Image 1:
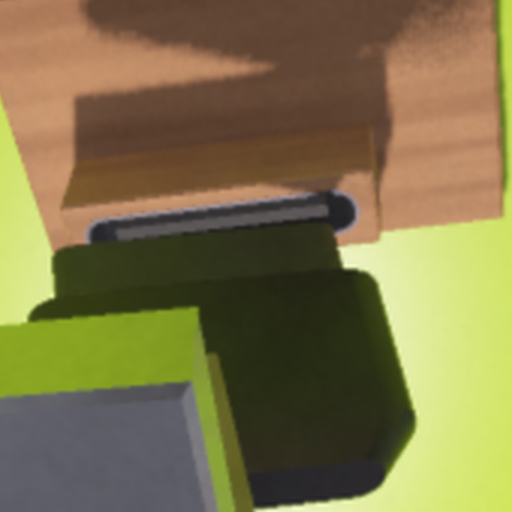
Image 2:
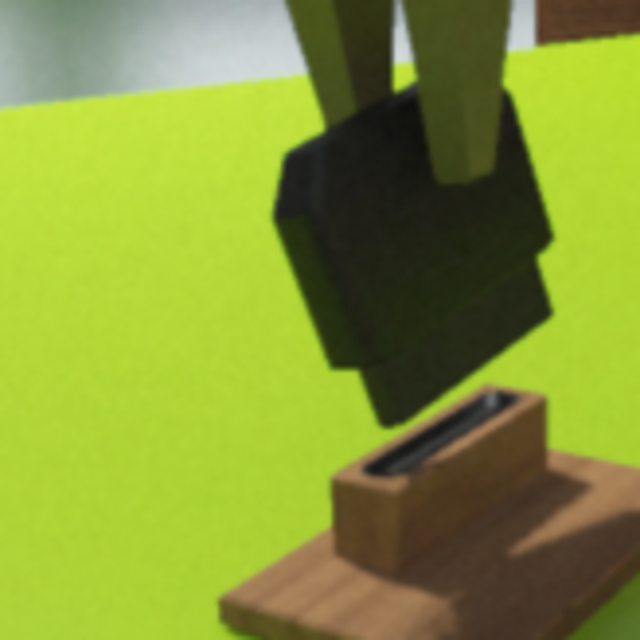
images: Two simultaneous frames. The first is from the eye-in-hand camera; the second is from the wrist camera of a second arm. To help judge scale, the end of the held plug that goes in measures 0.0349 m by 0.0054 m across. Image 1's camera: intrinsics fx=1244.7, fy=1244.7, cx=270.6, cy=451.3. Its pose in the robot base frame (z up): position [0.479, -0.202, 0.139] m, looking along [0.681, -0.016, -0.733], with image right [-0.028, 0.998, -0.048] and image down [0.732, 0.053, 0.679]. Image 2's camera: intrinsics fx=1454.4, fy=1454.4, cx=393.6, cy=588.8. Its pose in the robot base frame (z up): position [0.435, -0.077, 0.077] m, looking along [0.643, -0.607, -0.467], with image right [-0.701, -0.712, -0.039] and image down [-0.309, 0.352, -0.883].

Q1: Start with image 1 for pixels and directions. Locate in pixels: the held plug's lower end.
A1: (194, 247)

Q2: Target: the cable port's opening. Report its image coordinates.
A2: (220, 226)

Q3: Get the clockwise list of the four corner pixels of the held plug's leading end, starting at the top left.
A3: (51, 245), (333, 218), (330, 250), (56, 276)

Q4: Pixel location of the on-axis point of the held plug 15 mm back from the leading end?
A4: (211, 340)

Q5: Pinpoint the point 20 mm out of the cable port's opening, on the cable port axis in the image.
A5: (207, 319)

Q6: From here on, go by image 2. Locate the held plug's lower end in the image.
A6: (469, 368)

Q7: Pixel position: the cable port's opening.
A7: (445, 432)

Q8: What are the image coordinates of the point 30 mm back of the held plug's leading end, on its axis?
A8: (397, 156)

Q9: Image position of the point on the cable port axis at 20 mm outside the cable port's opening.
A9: (441, 291)

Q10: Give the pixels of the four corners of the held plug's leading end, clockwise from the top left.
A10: (372, 427), (532, 313), (560, 312), (400, 429)

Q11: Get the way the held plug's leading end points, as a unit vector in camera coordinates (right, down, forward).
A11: [0.33, 0.83, 0.45]

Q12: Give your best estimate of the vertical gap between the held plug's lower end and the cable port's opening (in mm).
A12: 9 mm

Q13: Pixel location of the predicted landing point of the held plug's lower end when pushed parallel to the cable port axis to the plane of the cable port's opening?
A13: (470, 431)

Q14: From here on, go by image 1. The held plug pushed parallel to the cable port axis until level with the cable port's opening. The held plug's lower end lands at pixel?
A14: (201, 207)

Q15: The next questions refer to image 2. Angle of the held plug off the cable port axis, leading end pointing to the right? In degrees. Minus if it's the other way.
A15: 17

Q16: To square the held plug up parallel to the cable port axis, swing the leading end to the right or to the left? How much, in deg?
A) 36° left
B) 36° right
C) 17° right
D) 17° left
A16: D

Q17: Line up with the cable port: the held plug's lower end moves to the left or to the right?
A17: left

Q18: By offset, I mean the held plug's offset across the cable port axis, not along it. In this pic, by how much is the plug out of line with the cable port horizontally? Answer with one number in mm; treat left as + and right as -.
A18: -4 mm

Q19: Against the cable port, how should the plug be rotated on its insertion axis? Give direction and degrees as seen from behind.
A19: Anticlockwise 11°

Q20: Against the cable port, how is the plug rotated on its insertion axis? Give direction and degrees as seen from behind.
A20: Clockwise 11°

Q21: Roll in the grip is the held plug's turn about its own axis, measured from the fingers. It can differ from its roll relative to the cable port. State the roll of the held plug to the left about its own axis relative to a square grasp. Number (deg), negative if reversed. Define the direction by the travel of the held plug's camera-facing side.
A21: 6

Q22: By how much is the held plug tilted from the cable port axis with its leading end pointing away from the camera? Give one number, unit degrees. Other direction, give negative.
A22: 1

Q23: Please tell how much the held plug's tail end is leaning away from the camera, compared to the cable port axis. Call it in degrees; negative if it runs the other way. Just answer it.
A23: -1
